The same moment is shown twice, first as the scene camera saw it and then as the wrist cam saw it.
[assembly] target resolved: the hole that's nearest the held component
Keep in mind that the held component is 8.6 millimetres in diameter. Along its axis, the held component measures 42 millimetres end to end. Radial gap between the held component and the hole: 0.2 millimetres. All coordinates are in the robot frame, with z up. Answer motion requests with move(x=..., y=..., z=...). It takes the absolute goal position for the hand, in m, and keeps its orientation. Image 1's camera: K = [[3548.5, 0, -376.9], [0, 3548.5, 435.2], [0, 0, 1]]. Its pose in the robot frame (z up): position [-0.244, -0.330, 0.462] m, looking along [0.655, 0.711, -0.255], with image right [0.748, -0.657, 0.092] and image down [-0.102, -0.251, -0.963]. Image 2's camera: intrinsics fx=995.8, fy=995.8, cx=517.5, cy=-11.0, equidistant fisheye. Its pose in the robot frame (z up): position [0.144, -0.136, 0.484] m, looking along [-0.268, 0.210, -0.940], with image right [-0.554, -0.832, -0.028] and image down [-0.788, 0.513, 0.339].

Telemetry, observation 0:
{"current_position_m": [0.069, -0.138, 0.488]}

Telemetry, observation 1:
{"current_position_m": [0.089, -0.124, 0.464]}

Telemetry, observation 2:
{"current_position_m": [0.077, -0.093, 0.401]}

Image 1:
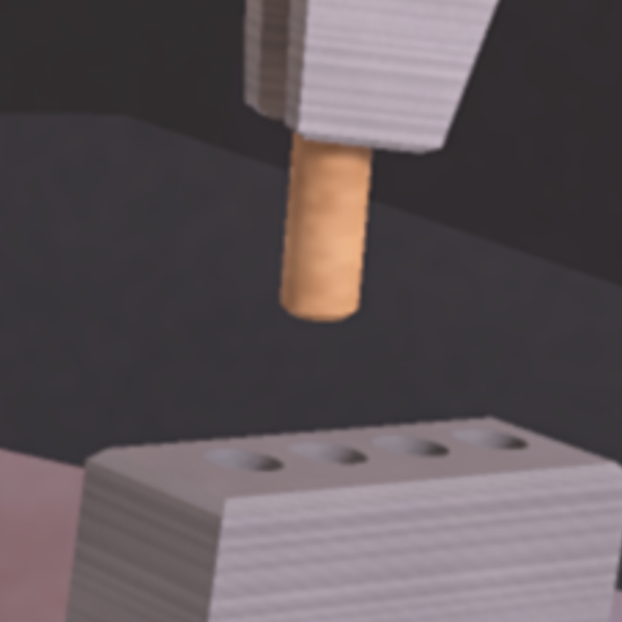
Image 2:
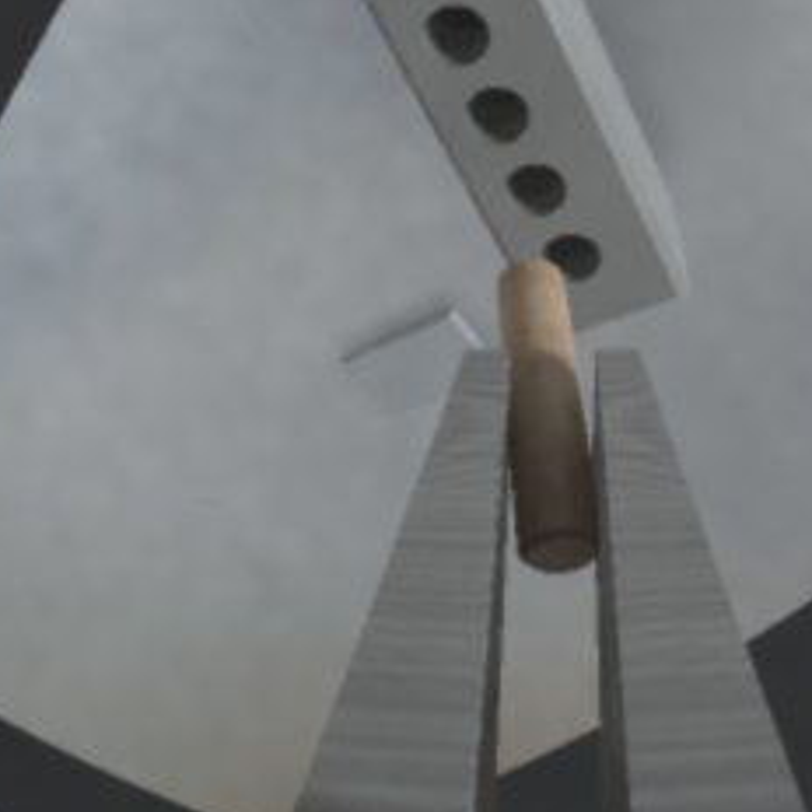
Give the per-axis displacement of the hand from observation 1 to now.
[-0.012, 0.031, -0.063]
